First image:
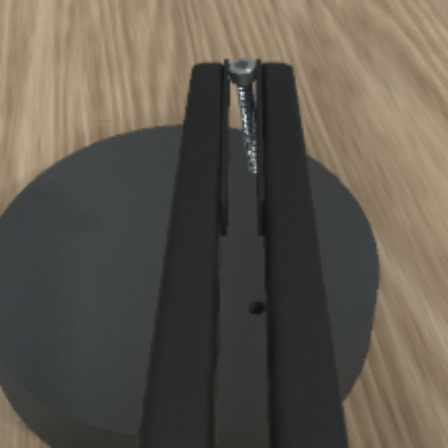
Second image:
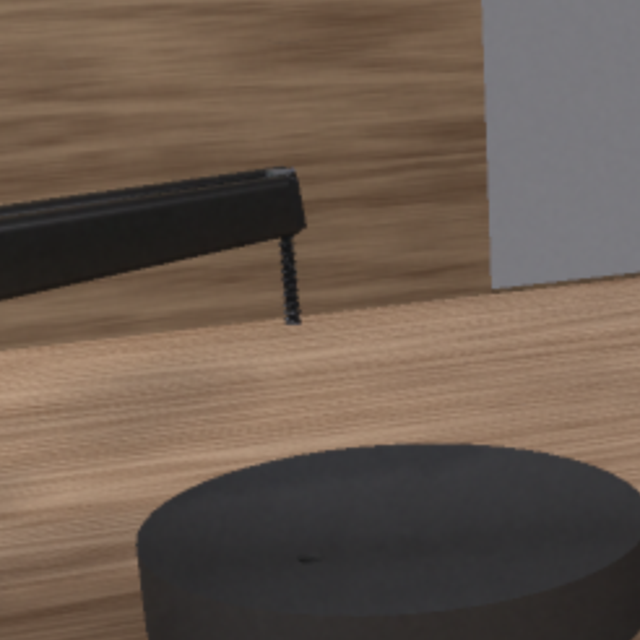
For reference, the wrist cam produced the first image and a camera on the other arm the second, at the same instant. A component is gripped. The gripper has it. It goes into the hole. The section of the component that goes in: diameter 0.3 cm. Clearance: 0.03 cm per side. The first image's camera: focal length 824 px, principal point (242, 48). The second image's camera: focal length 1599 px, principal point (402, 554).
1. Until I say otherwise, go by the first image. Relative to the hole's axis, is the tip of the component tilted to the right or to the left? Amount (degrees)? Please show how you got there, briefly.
Tip at (256, 168)
20 mm back along its center line: (244, 83)
If it were straight, that would be at (257, 83)
The difference has a component of 13.3 px to the left
At about 5.7 px/mm, that's 13.3 / 5.7 = 2.3 mm
Its back end leans asin(2.3 / 20) = 7° that way, so its tip points to the right
So: 7° right
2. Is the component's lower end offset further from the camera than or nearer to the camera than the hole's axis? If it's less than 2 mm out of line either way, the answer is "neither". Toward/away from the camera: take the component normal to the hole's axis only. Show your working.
The first image: tip at (256, 168), hole at (256, 306)
The second image: tip at (293, 324), hole at (310, 557)
Let g be the gap along the axis, d the offset away from the first image's camera, and s the offset to the right in the first image
s ≈ -0.4 mm
In the first image it looks 24.8 mm out along the axis: 0.62 g + 0.78 d = 24.8
In the second image it looks 37.3 mm out along the axis: 0.94 g - 0.35 s = 37.3
Solving: g = 39.5 mm, d = 0.4 mm
So: neither
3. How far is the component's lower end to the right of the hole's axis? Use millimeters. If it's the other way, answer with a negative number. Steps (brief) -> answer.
Tip at (256, 168), hole at (256, 306)
Gap along the axis ≈ 39.6 mm
Pushed straight in, it lands at (254, 305)
Its miss has a component of 2.0 px to the left
Scale that way ≈ 4.63 px/mm
Offset = 2.0 / 4.63 = 0.4 mm
So: -0.4
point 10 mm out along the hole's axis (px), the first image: (256, 274)
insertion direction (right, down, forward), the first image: [0.00, 0.83, 0.56]
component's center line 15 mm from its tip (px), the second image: (285, 229)
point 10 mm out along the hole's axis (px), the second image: (305, 501)
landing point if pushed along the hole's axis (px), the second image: (311, 556)
